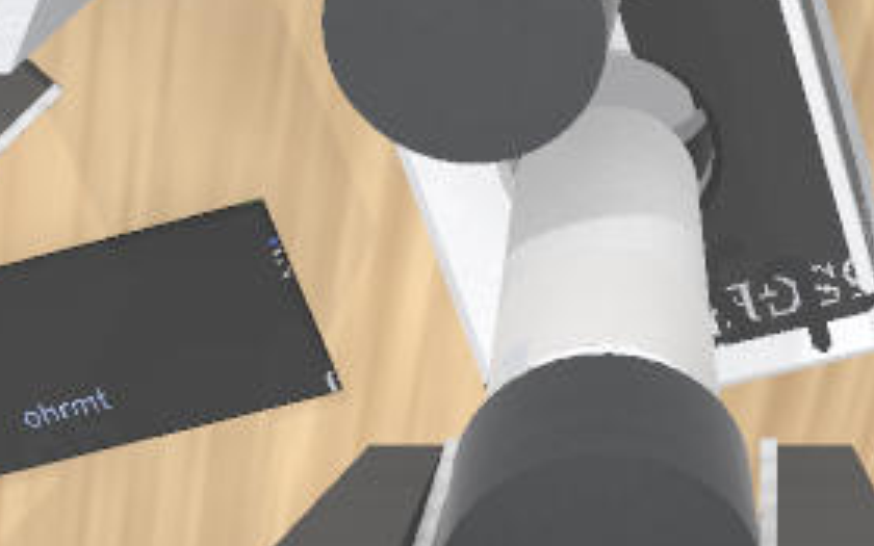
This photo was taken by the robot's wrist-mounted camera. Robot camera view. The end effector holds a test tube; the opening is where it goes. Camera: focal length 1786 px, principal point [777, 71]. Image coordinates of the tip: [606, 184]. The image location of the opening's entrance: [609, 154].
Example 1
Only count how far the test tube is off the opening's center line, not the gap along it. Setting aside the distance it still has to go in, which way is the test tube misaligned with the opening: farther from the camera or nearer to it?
Farther
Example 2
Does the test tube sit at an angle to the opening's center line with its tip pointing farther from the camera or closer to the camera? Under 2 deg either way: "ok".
ok
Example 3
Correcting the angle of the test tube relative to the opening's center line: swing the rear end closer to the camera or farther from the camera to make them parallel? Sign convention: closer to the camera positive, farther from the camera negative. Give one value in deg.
-1
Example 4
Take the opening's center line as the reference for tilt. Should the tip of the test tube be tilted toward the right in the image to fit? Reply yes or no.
yes
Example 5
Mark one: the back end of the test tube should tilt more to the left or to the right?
left
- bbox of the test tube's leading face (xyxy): [524, 109, 687, 257]
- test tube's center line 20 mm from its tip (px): [604, 313]
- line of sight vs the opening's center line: 24 deg
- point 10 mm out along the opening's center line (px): [596, 212]
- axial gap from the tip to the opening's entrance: 1.6 mm
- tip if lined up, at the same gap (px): [607, 163]
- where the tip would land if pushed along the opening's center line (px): [608, 175]
